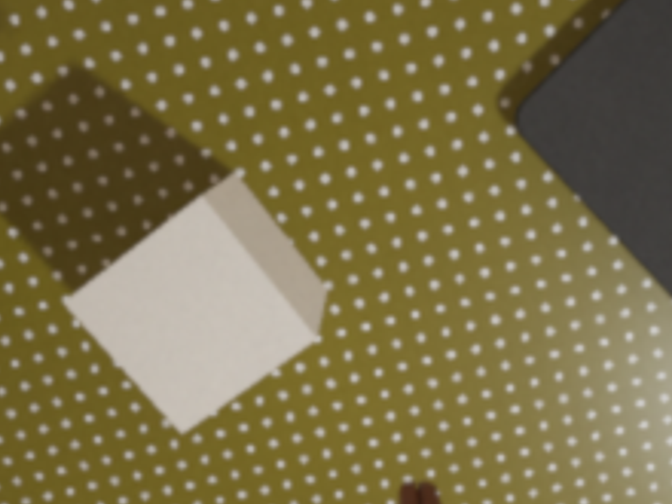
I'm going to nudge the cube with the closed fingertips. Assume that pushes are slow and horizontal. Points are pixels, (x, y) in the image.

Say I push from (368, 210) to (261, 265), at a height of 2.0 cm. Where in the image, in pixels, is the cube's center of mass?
(210, 295)

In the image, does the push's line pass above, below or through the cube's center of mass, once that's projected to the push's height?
Through it

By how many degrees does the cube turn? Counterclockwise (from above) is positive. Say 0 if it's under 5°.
0
